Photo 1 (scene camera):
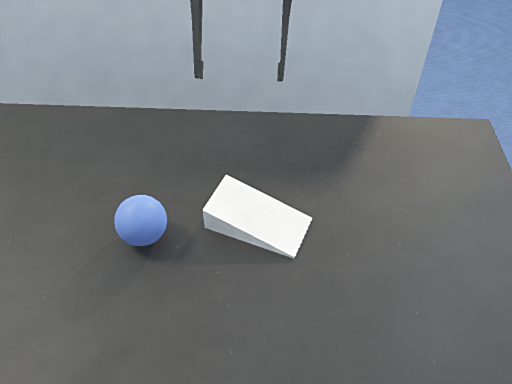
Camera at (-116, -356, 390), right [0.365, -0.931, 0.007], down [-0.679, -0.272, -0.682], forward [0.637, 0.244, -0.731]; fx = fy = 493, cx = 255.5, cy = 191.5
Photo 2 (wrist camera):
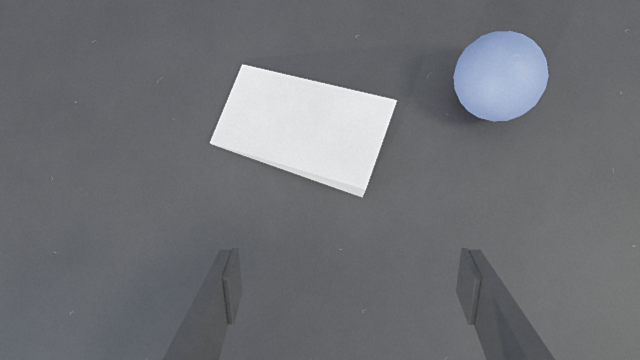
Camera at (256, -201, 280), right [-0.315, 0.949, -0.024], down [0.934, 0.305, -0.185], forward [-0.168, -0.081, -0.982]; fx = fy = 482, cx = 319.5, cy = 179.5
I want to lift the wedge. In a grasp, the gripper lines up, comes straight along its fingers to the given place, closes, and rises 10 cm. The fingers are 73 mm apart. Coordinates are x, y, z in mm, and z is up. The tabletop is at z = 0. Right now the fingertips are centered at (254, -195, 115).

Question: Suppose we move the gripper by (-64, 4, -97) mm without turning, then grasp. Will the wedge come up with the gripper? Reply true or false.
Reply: false

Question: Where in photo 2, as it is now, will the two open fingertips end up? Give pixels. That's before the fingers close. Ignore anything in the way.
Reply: (319, 160) and (451, 160)

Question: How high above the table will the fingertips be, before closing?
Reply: 19 mm
